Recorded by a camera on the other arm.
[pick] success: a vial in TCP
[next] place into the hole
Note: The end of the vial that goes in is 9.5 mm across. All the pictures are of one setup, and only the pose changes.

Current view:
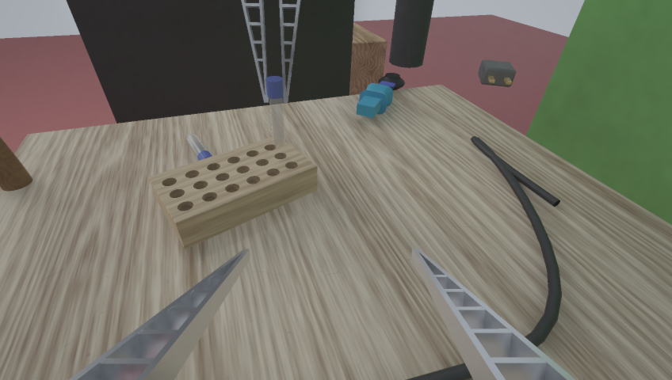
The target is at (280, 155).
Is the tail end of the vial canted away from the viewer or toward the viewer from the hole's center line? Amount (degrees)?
0°
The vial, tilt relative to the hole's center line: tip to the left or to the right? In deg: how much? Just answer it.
0°
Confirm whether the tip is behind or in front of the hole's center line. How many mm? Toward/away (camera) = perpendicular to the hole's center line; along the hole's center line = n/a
0.0 mm
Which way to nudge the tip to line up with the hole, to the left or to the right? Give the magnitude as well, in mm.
0.0 mm
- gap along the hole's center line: 11.6 mm

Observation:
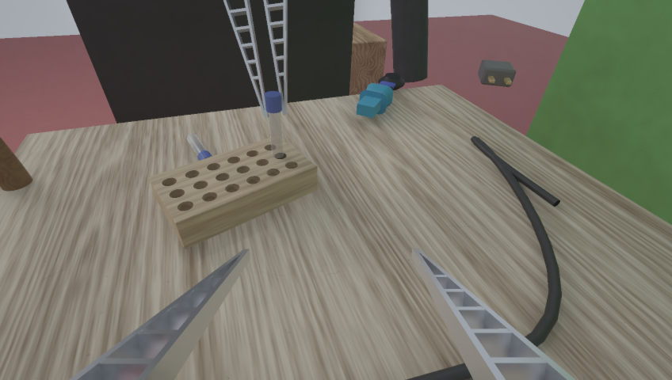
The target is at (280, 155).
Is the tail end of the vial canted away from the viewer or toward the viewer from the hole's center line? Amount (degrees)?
0°
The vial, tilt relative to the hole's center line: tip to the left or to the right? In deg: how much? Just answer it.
0°
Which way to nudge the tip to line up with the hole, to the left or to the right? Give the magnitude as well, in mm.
right, 1.9 mm
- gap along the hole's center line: 0.4 mm

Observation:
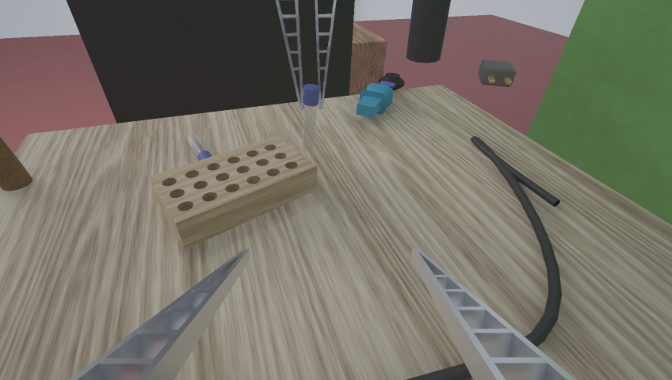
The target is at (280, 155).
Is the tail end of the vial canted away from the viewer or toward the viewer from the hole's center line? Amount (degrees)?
toward, 1°
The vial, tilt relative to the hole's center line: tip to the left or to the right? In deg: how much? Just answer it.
left, 4°
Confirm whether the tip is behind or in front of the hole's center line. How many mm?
behind, 1.2 mm
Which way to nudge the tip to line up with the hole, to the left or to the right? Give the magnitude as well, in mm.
left, 22.6 mm
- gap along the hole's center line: 5.3 mm

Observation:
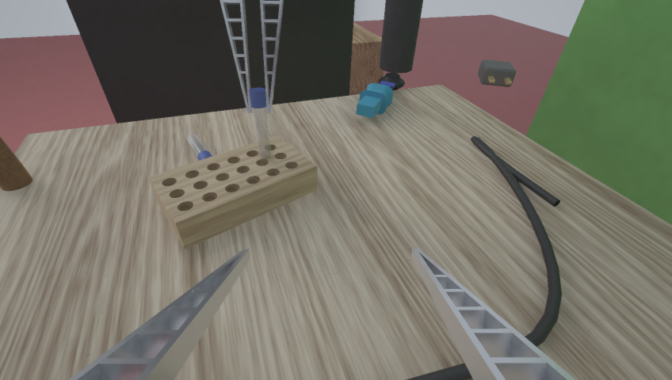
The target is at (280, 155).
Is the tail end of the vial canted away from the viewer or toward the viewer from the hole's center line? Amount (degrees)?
away, 8°
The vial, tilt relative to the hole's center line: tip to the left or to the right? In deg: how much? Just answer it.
right, 1°
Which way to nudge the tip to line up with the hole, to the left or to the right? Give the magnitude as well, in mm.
right, 12.1 mm
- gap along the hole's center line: 1.7 mm

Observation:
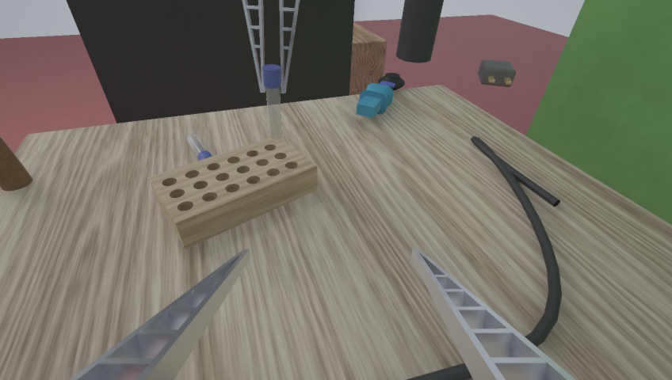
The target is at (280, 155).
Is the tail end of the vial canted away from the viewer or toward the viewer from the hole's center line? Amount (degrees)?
toward, 1°
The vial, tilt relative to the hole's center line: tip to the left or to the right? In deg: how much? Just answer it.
left, 1°
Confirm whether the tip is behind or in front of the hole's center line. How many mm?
in front, 8.1 mm
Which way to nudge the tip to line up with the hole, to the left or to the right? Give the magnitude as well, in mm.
right, 2.2 mm
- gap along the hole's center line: 22.6 mm

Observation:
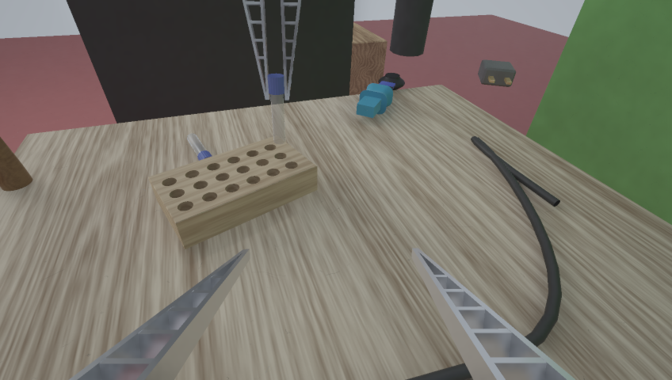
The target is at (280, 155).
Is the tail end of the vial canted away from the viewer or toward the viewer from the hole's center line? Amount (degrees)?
away, 5°
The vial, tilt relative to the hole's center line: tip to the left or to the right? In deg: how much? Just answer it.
left, 1°
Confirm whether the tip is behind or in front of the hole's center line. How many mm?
behind, 2.3 mm
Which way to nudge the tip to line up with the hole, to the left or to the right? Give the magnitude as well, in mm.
left, 0.3 mm
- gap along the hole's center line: 11.7 mm

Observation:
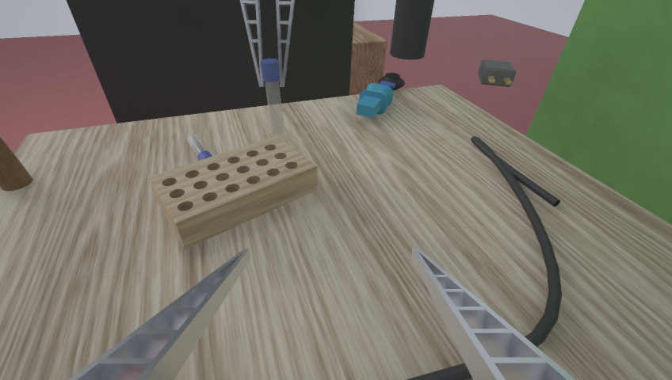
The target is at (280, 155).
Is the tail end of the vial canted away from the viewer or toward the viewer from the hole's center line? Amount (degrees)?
0°
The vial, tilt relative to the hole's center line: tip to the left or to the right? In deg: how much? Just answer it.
right, 2°
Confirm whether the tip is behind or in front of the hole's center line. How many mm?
in front, 4.9 mm
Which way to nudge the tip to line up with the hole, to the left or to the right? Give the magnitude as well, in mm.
right, 0.4 mm
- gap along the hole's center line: 25.3 mm

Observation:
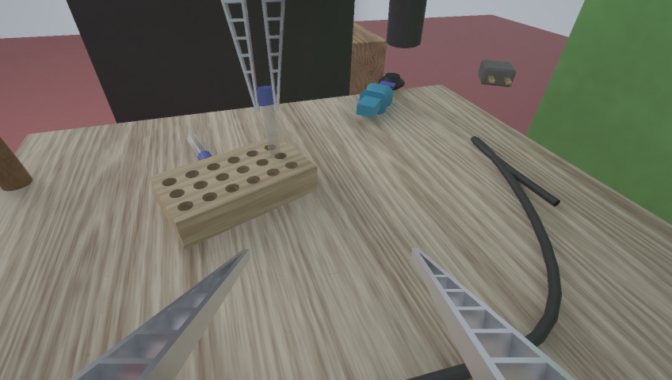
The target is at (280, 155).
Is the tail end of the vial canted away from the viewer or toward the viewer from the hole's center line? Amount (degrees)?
away, 11°
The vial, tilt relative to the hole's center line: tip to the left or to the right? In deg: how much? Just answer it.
right, 4°
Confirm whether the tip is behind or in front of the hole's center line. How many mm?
behind, 2.4 mm
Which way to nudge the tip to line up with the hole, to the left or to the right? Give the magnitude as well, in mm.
right, 4.2 mm
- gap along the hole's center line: 2.0 mm
